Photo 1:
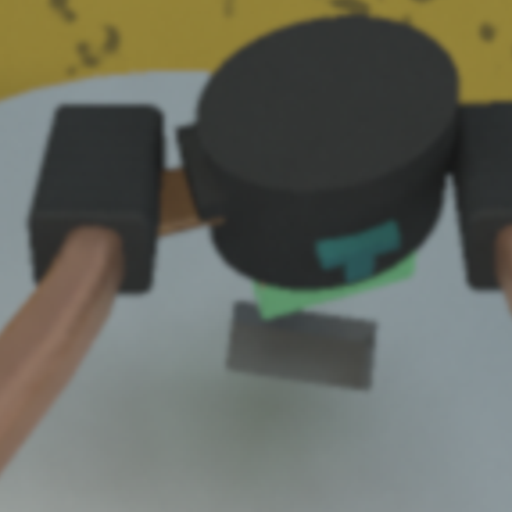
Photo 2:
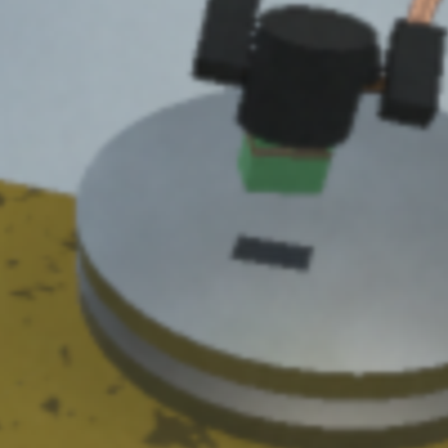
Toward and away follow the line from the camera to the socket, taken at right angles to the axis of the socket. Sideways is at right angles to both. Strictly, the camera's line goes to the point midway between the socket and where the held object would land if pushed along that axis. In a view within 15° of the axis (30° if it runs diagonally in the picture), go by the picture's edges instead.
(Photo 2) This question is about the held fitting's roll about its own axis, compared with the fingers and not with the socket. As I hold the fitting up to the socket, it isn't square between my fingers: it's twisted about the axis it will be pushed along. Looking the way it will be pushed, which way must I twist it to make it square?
Clockwise

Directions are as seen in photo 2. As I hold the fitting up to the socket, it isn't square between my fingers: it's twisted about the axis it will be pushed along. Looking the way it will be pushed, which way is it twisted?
Counterclockwise

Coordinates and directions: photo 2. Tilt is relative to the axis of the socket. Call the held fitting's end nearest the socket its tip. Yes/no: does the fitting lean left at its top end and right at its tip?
no

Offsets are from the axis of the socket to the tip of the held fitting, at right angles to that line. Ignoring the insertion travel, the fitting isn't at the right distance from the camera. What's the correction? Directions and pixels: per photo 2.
Move it farther from the camera.

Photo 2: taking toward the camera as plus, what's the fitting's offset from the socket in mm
+2 mm

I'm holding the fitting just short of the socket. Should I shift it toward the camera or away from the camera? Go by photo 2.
I should shift it away from the camera.

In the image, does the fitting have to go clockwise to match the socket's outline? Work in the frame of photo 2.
Yes.

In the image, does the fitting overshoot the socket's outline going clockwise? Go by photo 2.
No.
